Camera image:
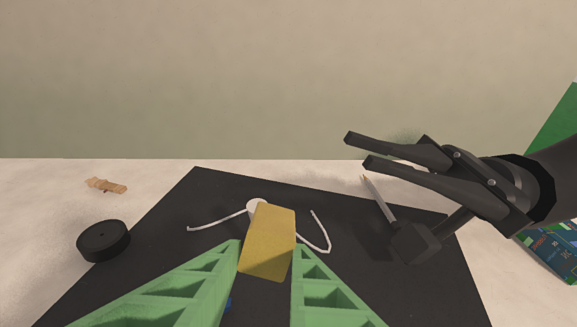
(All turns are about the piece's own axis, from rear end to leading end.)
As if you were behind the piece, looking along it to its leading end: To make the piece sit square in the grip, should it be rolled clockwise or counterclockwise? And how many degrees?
counterclockwise, 14 deg
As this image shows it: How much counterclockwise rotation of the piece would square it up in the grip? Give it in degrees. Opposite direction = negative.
+14
